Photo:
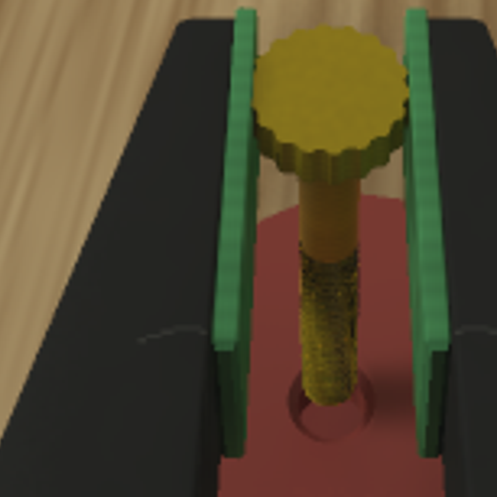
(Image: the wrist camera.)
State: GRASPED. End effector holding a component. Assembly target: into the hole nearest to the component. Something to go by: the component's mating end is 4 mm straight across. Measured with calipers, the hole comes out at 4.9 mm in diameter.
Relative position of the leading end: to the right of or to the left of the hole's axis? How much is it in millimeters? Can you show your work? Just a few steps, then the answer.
Leading end at [329, 381], hole at [331, 400]
Gap along the axis ≈ 2.3 mm
Pushed straight in, it lands at [329, 397]
Its miss has a component of 1.9 px to the left
Scale that way ≈ 13.71 px/mm
Offset = 1.9 / 13.71 = 0.1 mm
Final answer: Left, 0.1 mm
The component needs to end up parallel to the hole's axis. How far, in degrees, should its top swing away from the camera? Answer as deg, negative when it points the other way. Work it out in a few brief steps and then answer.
Leading end at [329, 381]
30 mm back along its center line: [328, 112]
If it were straight, that would be at [329, 112]
The difference has a component of 0.0 px further from the camera
At about 13.58 px/mm, that's 0.0 / 13.58 = 0.0 mm
Its top leans asin(0.0 / 30) = 0° that way
Final answer: 0
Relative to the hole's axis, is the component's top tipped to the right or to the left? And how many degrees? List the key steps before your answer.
Leading end at [329, 381]
30 mm back along its center line: [328, 112]
If it were straight, that would be at [329, 112]
The difference has a component of 0.3 px to the left
At about 16.75 px/mm, that's 0.3 / 16.75 = 0.0 mm
Its top leans asin(0.0 / 30) = 0° that way
Final answer: 0 deg
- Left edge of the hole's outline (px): [297, 400]
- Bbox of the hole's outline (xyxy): [297, 368, 365, 433]
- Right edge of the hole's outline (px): [365, 400]
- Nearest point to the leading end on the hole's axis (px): [331, 383]
